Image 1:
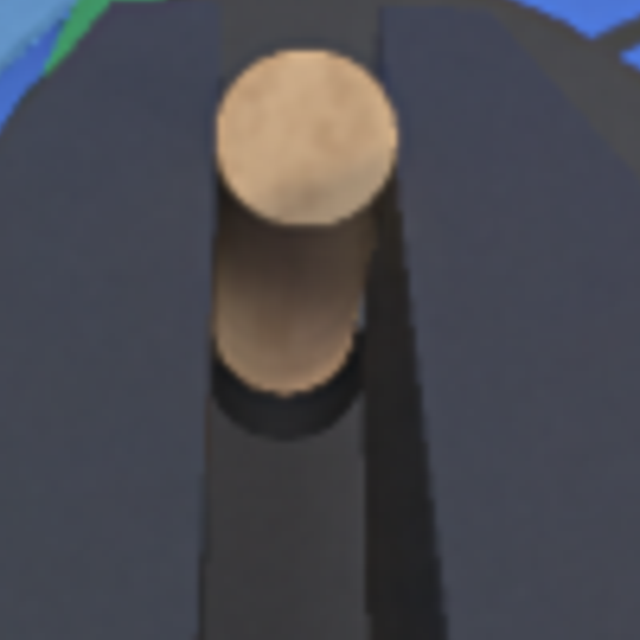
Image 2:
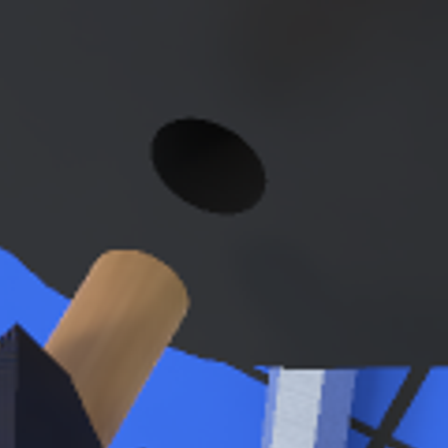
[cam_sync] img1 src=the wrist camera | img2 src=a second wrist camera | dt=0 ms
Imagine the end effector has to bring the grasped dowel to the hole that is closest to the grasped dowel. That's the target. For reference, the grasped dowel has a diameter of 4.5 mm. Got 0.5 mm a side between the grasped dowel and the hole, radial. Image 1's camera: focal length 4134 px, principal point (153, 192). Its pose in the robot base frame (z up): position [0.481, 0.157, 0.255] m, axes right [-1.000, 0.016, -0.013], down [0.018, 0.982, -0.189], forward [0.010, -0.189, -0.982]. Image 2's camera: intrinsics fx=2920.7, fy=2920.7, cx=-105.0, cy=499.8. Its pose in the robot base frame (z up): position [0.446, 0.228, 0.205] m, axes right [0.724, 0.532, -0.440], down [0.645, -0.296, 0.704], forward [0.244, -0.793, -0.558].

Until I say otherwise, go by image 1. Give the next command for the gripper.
It's lined up and straight, so guide it straight in.
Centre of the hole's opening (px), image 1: (284, 360)
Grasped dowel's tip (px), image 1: (284, 323)
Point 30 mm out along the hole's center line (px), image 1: (305, 193)
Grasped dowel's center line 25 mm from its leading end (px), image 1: (301, 173)
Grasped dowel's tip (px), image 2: (140, 288)
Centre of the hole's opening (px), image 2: (208, 166)
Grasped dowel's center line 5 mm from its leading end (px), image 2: (93, 367)
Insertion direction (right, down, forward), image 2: [0.44, -0.70, 0.56]
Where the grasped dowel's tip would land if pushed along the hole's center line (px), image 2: (210, 169)
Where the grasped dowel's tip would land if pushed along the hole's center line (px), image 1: (279, 360)
